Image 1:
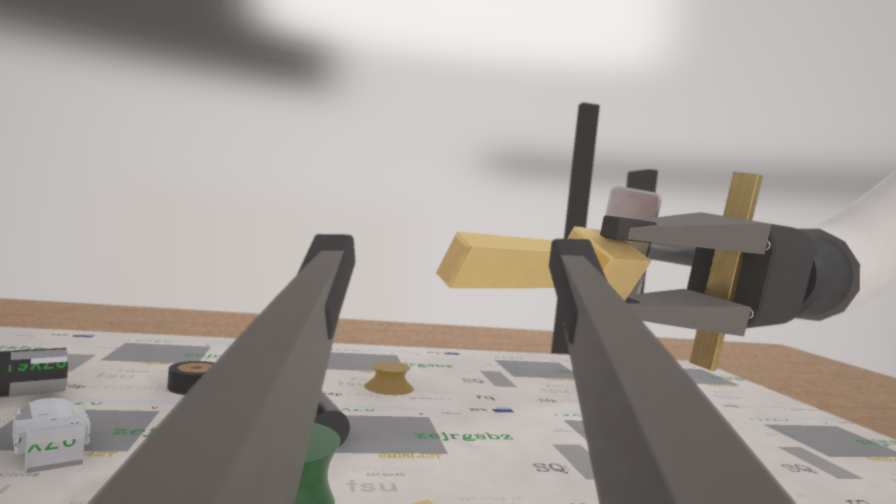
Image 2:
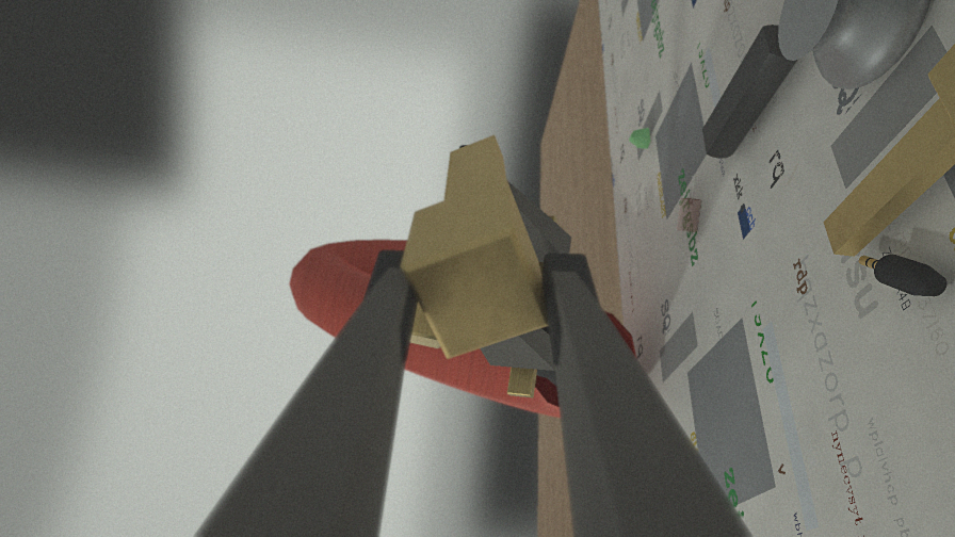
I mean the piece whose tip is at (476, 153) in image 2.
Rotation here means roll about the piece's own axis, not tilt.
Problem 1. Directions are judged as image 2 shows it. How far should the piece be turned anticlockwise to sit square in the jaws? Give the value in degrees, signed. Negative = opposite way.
-22

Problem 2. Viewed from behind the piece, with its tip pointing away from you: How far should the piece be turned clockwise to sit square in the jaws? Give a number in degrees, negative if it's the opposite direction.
22

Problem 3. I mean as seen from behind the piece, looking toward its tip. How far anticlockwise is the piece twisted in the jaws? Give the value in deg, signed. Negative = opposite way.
22

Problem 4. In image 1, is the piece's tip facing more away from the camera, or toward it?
Toward

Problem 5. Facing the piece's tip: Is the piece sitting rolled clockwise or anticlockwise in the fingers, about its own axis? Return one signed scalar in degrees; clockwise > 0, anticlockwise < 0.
22
